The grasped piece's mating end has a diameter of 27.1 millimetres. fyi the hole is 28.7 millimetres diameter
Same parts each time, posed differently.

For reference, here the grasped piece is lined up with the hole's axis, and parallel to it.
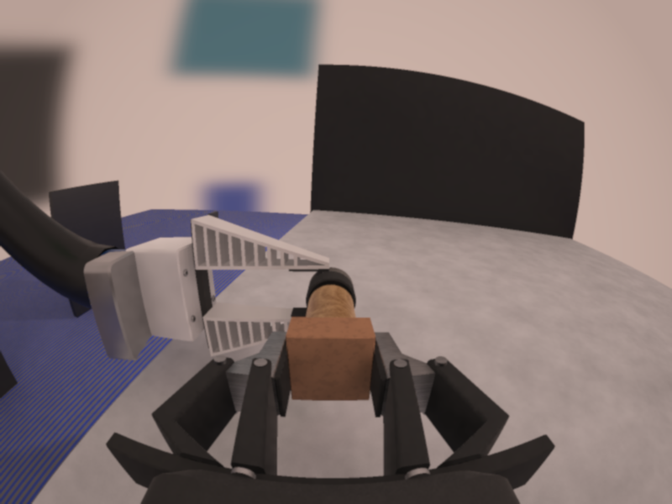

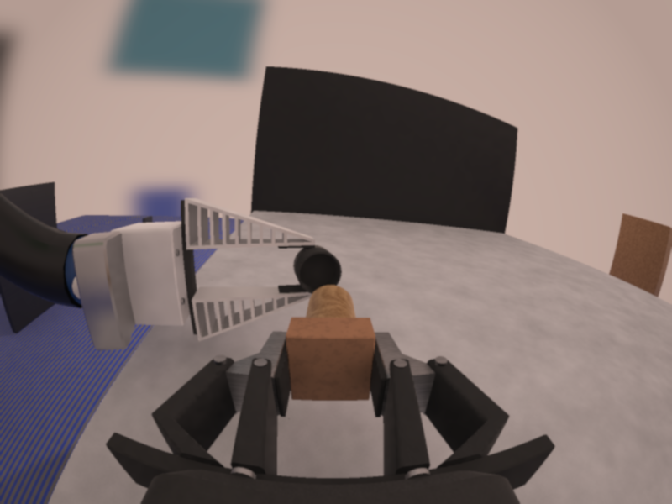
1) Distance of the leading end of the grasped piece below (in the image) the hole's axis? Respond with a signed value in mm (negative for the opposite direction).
11.7
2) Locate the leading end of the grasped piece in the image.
(330, 305)
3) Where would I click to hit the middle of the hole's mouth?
(320, 273)
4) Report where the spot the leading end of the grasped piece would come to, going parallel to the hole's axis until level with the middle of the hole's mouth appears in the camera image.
(320, 289)
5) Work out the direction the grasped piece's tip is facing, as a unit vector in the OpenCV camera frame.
[-0.02, -0.22, 0.98]

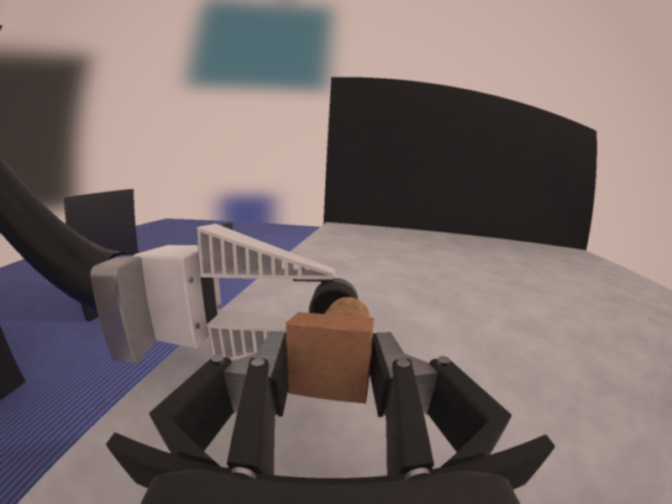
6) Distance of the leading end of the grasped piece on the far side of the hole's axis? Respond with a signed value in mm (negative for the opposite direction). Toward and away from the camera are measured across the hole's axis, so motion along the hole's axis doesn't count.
2.4
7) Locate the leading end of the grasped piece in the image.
(348, 318)
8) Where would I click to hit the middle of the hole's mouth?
(334, 312)
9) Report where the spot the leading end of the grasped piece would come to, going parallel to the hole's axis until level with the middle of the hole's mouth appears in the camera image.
(348, 316)
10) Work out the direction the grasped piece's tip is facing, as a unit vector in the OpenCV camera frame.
[0.18, -0.05, 0.98]

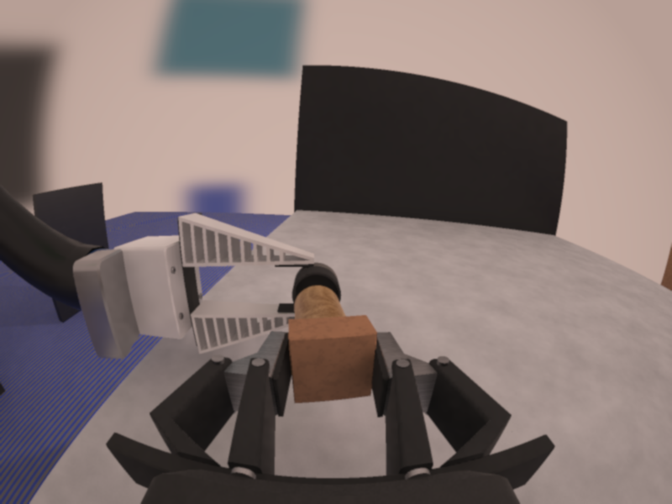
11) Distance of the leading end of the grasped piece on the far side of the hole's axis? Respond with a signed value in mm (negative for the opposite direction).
2.6
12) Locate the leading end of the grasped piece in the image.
(316, 306)
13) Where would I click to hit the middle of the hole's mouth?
(316, 296)
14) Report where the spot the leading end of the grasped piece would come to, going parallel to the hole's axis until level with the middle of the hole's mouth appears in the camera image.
(316, 299)
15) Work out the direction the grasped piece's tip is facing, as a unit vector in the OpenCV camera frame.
[-0.17, -0.21, 0.96]

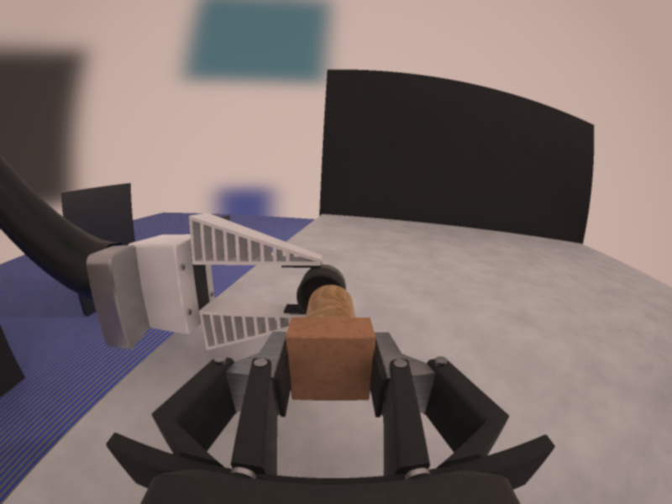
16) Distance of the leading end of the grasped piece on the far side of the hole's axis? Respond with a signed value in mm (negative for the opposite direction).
0.9
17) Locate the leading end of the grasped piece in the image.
(330, 305)
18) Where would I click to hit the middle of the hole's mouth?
(320, 297)
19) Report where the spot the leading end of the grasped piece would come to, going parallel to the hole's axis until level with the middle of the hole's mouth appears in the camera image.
(331, 301)
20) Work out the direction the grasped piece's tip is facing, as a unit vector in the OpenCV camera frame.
[-0.02, -0.22, 0.98]
